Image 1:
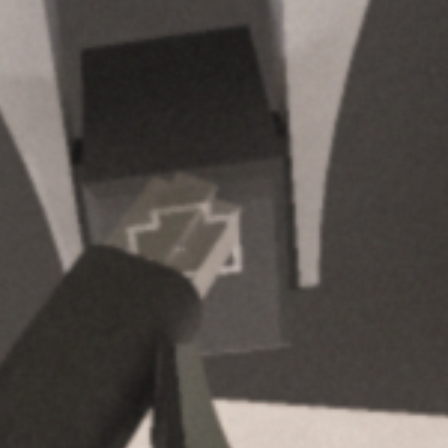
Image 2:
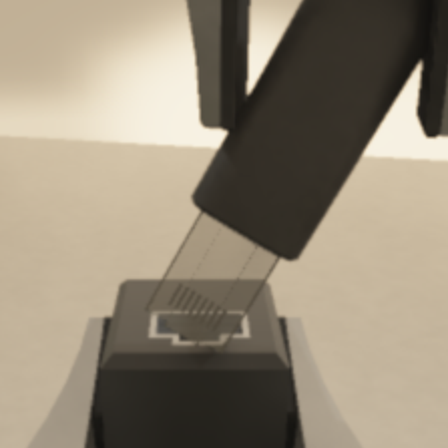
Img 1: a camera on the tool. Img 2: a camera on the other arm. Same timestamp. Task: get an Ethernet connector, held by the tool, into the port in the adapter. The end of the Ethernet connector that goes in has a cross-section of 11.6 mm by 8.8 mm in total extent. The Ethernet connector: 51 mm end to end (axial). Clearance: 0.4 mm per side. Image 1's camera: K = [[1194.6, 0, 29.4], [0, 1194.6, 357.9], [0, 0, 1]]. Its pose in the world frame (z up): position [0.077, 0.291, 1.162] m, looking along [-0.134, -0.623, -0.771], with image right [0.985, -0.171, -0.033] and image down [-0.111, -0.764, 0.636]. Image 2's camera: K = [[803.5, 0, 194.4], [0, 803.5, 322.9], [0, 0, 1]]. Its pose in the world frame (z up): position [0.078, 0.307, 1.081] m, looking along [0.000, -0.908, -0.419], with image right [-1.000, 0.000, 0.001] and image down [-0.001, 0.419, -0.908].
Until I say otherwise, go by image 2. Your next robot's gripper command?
Swing the Ethernet connector's rear end 30° left and 7° to the near side, pivoting on its leading end. Twist it 10° counterclockwise, as seen from its rear end. Shift the Ethernet connector 0.18 cm right and 0.80 cm to the far side. Then slide it straight in.
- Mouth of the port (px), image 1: (184, 249)
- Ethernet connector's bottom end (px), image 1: (195, 209)
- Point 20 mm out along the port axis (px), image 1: (196, 345)
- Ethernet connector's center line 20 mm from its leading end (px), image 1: (122, 318)
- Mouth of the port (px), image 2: (199, 324)
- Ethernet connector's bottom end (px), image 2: (186, 326)
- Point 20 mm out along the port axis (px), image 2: (199, 188)
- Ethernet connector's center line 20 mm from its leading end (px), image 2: (263, 196)
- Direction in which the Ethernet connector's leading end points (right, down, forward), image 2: [-0.49, 0.83, 0.26]
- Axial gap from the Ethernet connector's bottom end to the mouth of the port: 0.33 cm
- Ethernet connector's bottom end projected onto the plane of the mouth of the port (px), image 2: (186, 348)
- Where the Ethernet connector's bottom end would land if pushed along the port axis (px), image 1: (193, 195)
